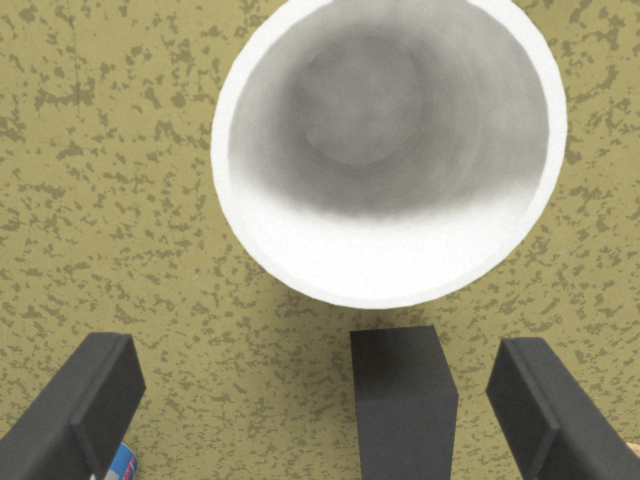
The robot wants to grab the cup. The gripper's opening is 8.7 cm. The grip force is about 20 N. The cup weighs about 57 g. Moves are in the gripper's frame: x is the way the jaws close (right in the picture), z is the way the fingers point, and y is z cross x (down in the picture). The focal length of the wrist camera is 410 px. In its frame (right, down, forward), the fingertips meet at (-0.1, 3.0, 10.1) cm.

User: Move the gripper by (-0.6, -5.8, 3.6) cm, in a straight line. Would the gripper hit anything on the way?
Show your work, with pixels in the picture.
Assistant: Path of the gripper's tip: (316, 363) to (297, 92)
Height above the table: 9.2 cm to 5.6 cm
After 2.7 cm, a finger hits the cup at (480, 272).
Answer: Yes

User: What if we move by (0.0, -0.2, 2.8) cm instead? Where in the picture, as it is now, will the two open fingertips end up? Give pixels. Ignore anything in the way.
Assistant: (173, 289) and (460, 292)

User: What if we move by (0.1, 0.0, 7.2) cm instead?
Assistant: (212, 226) and (429, 229)

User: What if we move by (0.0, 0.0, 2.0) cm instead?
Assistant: (167, 309) and (466, 312)

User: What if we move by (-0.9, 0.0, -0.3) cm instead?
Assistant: (98, 369) and (459, 373)
